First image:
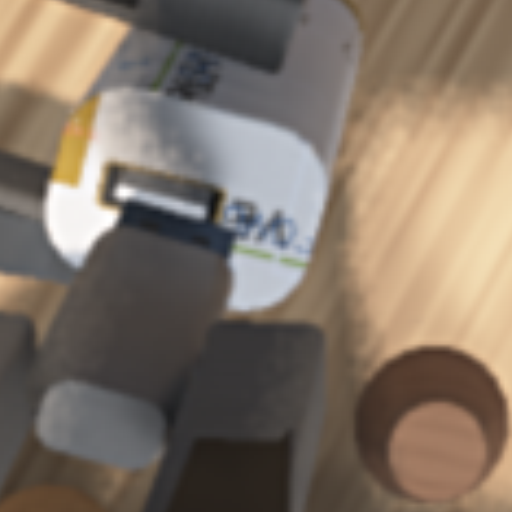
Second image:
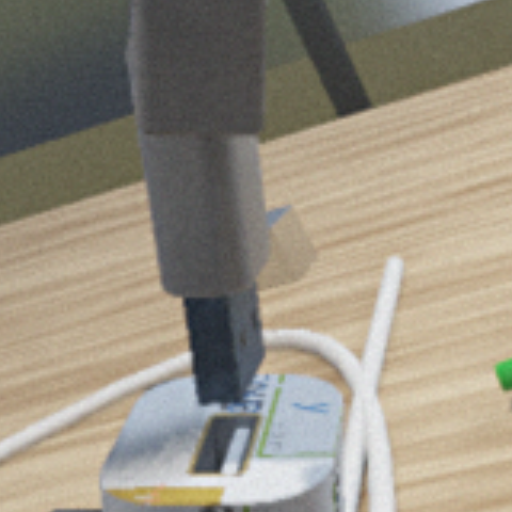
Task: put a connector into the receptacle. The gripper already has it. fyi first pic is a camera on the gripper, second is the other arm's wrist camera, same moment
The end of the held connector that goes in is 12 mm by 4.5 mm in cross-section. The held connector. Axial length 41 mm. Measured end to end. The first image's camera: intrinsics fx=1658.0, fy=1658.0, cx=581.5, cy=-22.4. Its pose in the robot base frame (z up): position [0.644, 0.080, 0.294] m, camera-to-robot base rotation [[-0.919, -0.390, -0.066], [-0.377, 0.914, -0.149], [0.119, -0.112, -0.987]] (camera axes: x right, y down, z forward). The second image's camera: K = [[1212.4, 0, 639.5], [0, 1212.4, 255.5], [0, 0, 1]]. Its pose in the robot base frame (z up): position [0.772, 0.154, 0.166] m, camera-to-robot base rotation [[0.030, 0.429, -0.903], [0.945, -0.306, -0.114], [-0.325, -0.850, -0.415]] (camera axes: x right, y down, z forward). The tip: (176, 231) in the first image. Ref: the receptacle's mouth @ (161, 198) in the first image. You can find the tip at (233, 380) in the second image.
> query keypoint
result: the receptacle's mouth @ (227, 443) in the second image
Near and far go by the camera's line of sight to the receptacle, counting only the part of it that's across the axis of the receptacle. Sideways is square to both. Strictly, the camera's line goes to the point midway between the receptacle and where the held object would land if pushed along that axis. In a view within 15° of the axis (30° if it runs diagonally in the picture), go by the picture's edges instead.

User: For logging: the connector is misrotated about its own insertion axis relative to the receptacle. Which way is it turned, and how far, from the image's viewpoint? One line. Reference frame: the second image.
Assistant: clockwise 3.6 degrees
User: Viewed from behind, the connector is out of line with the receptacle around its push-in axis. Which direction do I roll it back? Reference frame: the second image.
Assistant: Counterclockwise
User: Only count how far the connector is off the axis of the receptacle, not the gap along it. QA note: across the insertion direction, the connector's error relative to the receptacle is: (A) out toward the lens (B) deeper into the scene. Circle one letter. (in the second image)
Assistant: B
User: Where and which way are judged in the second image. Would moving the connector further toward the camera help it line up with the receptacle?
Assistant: Yes
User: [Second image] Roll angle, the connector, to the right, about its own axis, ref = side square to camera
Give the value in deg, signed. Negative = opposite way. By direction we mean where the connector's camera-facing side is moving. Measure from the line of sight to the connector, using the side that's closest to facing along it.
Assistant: -15.7
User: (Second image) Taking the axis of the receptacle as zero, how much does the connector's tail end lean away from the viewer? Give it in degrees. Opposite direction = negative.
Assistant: 2.1
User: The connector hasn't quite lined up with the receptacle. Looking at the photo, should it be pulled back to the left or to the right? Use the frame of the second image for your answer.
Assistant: It should be pulled back to the left.
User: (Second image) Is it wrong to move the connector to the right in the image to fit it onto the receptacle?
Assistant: Yes
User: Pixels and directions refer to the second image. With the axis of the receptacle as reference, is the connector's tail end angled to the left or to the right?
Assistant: left
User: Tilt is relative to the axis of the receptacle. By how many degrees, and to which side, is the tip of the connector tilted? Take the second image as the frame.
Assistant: 4.1° to the right
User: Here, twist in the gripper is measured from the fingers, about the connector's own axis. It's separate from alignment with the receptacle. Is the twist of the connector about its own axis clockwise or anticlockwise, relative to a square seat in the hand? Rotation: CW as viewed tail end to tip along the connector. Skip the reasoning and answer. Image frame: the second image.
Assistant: clockwise
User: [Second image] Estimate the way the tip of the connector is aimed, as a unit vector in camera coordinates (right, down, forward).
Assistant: [0.01, 0.94, 0.33]
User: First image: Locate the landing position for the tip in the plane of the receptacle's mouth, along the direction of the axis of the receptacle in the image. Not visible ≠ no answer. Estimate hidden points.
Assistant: (187, 208)
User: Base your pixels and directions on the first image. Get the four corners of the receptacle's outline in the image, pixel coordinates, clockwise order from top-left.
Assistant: (109, 162), (224, 192), (213, 232), (99, 203)
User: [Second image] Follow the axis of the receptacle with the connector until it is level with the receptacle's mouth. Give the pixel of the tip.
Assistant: (235, 430)
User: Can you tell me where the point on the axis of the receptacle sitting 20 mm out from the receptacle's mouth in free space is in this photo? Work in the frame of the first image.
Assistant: (120, 285)
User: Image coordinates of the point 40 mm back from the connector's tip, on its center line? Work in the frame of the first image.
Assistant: (104, 417)
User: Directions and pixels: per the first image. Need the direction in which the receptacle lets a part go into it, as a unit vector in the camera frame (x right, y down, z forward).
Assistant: [-0.05, -0.29, 0.96]
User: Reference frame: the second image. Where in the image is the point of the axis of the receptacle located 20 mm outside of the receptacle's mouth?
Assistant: (217, 265)
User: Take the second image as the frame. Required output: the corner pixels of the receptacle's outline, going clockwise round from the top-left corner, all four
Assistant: (213, 415), (260, 415), (242, 473), (190, 473)
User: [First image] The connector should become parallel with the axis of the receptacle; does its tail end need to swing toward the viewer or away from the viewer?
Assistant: away
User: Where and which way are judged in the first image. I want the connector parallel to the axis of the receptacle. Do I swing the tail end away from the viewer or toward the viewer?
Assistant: away
